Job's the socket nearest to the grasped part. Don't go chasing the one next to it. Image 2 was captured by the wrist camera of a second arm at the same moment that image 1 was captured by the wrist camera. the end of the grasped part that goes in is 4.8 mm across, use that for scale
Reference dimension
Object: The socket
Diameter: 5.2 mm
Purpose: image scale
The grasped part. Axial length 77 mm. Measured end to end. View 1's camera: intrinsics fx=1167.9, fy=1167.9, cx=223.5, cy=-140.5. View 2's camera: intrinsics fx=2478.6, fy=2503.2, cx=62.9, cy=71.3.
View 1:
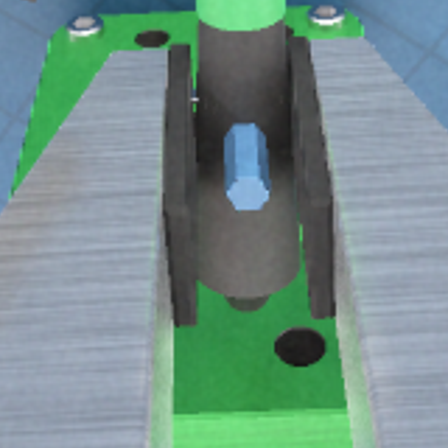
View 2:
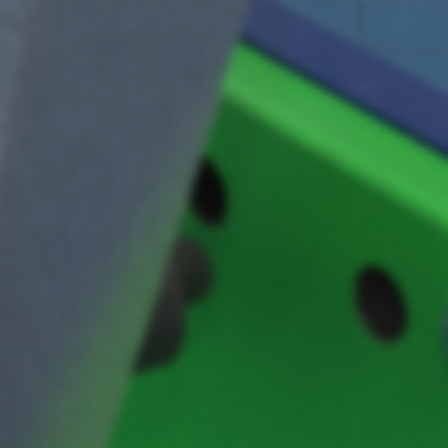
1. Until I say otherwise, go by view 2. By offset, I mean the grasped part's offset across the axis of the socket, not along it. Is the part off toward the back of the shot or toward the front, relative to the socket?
Toward the front
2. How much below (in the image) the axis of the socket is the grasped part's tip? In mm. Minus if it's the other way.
4.9
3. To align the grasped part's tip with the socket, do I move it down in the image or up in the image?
Up
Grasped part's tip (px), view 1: [247, 297]
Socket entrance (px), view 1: [300, 346]
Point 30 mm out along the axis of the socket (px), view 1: [291, 105]
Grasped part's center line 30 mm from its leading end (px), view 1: [241, 45]
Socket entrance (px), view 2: [205, 191]
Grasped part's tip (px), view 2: [196, 266]
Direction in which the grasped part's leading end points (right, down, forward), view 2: [0.84, -0.25, 0.48]
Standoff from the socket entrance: 4.7 mm
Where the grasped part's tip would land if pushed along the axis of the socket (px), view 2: [249, 249]
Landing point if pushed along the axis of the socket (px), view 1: [249, 331]
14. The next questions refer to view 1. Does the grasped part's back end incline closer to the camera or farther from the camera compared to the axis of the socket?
Farther
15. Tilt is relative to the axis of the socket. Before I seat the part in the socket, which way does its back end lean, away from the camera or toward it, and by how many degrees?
Away from the camera, by 2.4 degrees.
